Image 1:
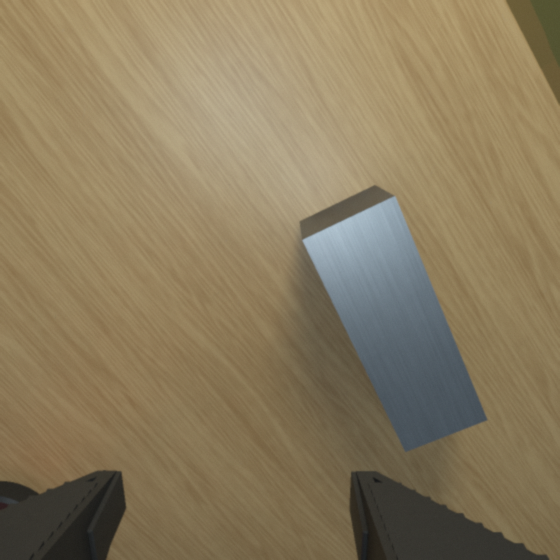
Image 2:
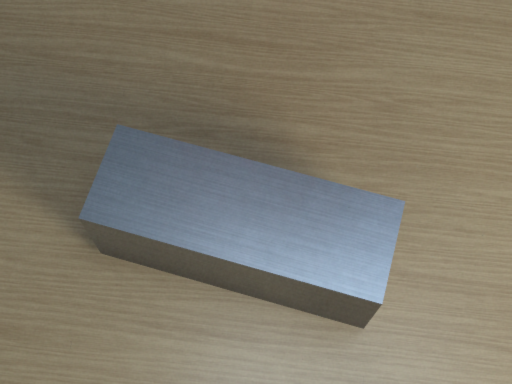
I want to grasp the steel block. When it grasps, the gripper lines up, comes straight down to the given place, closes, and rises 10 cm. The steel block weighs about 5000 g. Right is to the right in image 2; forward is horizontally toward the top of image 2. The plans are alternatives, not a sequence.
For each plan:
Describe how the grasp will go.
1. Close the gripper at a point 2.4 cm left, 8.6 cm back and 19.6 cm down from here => A finger hits the steel block on the way in.
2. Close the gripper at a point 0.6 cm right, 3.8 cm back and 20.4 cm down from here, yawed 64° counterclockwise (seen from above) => It slips out of the fingers as they lift.
